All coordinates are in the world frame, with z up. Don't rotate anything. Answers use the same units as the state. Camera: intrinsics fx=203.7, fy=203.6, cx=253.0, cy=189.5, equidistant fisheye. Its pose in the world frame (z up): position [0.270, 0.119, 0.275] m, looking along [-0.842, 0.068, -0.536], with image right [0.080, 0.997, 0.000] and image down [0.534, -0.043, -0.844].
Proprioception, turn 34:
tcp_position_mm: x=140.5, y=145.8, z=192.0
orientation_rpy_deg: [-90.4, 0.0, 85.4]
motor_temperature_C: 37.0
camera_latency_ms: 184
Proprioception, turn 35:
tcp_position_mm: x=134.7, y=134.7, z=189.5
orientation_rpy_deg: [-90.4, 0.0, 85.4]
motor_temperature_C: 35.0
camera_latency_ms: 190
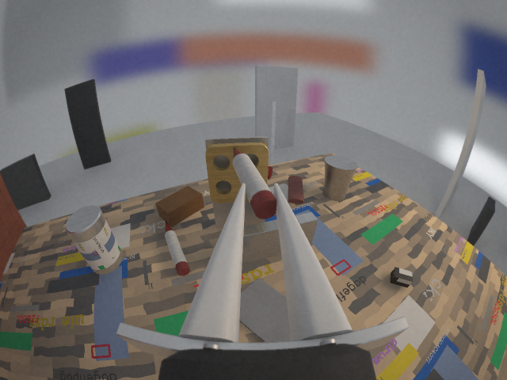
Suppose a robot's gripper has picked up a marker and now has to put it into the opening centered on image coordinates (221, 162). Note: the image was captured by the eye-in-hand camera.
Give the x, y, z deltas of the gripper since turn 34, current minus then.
x=-5.8, y=-11.1, z=-2.5
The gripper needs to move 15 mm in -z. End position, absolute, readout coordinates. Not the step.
x=134.7, y=134.7, z=174.5
